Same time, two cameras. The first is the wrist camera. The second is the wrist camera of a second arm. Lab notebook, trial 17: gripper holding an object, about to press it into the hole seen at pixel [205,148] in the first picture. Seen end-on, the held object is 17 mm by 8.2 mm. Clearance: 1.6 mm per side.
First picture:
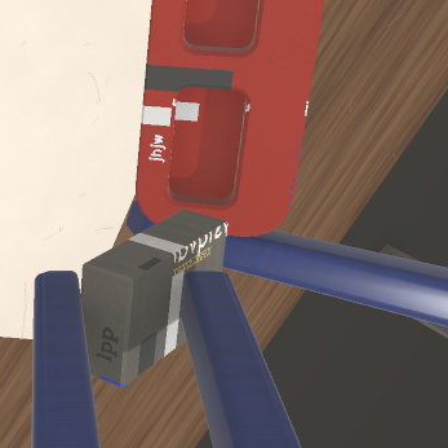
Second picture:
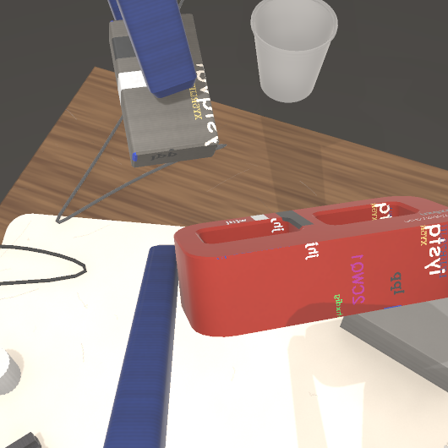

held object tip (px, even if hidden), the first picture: (199, 263)
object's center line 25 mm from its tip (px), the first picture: (115, 318)
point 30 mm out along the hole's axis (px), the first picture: (204, 207)
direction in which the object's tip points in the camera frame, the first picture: [0.62, -0.32, 0.72]
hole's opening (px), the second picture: (248, 229)
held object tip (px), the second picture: (175, 156)
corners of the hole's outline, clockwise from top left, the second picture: (196, 230), (285, 217), (303, 229), (207, 243)
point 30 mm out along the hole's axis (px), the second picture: (237, 83)
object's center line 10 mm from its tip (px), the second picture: (166, 109)
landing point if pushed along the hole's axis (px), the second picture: (184, 240)
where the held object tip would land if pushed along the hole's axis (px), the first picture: (201, 225)

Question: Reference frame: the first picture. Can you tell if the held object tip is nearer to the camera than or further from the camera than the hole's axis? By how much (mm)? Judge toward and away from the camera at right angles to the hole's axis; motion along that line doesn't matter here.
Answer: further, 14 mm

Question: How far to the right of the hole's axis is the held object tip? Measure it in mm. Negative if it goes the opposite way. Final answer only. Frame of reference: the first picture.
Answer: 0

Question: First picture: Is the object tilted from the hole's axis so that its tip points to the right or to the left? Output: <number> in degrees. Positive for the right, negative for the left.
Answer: 27

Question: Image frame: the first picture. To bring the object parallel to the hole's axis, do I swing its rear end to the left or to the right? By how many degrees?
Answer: right, 27 degrees

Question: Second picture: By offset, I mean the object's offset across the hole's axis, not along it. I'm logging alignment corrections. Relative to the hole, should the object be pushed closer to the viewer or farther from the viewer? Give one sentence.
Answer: It should be pushed farther from the viewer.

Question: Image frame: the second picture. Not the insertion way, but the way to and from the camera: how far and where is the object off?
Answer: 3 mm too close to the camera
